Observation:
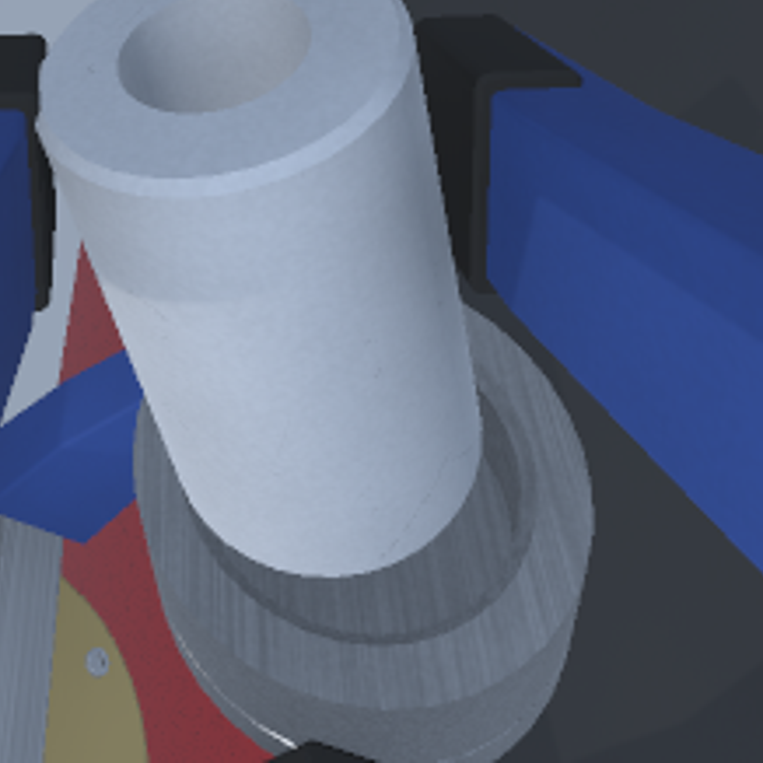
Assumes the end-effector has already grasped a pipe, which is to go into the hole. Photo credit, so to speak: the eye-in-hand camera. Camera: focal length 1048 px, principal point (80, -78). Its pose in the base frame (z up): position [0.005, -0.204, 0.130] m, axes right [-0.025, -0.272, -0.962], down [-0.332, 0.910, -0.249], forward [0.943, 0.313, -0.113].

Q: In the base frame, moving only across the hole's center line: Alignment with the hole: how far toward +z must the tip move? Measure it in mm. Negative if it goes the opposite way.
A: -3.5

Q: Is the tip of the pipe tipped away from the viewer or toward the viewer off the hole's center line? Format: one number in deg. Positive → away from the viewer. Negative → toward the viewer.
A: -3

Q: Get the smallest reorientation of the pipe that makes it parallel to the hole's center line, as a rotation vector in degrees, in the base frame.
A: [7, -4, -4]

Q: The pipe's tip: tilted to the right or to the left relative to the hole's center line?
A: right

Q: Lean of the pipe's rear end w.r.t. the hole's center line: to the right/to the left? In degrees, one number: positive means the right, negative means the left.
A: -8

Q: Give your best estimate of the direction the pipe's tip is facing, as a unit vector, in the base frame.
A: [0.15, 0.83, -0.54]

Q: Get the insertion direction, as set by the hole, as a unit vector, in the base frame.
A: [0.24, 0.88, -0.42]

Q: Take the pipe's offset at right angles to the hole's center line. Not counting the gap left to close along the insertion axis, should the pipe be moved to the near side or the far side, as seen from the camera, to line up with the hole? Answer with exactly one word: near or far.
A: far

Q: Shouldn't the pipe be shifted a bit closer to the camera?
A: No

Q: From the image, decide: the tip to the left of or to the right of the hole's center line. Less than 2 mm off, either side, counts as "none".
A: left

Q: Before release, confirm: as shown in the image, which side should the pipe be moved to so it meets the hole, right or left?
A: Right

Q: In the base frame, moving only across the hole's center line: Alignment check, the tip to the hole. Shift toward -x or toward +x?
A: +x

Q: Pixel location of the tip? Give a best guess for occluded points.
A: (320, 418)

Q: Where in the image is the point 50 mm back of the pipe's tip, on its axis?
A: (222, 80)

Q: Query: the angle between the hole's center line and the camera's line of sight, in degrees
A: 29 deg

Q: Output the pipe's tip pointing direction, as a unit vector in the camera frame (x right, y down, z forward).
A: [0.29, 0.84, 0.47]

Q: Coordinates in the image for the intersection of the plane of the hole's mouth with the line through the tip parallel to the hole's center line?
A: (323, 480)

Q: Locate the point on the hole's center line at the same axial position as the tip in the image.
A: (348, 387)

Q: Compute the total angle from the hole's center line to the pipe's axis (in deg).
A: 9 deg
